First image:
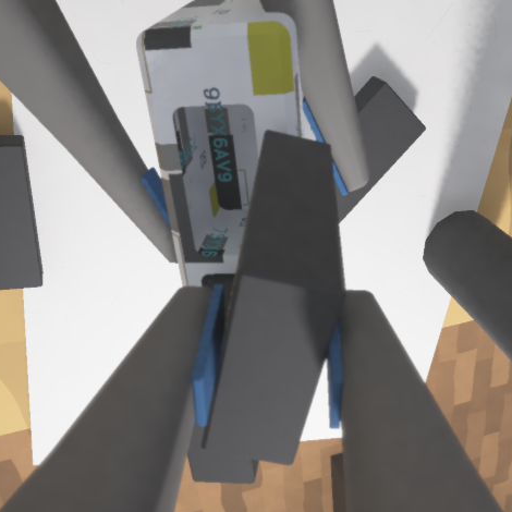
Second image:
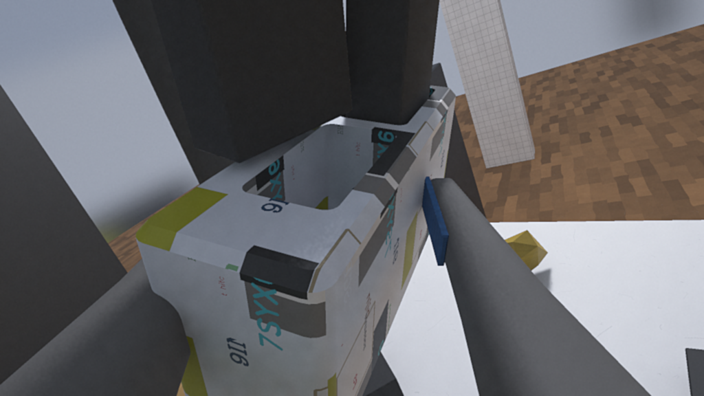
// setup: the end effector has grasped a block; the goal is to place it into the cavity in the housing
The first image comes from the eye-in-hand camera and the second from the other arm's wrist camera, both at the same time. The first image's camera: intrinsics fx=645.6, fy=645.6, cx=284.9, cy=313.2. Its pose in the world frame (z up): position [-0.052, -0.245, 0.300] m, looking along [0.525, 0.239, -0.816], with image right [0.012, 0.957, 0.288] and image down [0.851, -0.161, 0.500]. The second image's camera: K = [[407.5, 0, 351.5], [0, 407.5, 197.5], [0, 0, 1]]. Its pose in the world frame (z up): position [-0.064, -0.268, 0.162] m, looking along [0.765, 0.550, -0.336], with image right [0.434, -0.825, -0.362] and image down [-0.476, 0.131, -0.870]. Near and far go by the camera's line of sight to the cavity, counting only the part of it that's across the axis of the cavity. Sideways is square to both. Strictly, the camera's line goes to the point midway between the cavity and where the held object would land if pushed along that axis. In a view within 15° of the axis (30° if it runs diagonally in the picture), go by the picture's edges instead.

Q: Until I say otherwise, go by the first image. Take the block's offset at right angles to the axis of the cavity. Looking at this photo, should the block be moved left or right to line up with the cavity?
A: It should be moved left.
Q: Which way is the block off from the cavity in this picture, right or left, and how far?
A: Right, 16.3 mm
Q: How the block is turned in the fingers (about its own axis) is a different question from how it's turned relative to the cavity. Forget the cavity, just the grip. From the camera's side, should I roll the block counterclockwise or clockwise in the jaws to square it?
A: counterclockwise
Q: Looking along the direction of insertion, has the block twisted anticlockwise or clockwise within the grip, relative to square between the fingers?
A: clockwise
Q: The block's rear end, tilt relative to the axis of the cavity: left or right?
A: Right
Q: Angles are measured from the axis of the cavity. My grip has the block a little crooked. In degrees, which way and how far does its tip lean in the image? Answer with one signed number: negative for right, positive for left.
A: 4°
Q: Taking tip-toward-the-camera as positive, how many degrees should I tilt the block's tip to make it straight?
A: 4 degrees
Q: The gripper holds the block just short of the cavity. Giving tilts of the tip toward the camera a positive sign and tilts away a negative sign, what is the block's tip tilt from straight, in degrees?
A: -4°
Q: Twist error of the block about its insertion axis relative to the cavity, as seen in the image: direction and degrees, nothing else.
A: clockwise 17°
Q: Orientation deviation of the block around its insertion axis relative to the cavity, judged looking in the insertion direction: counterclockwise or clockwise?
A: clockwise
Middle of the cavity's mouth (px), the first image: (222, 185)
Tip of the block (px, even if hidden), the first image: (282, 205)
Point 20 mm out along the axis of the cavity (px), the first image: (205, 218)
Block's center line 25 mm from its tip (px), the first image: (278, 248)
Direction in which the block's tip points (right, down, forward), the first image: [0.03, -0.52, 0.85]
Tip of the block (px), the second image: (279, 129)
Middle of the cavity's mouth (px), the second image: (329, 157)
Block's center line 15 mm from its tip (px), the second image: (268, 66)
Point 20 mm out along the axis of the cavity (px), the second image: (327, 67)
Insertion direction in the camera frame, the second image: [-0.01, 0.86, 0.51]
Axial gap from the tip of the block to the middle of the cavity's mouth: 2.5 mm
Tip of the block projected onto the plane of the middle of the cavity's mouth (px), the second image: (280, 139)
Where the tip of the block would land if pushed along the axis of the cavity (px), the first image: (283, 201)
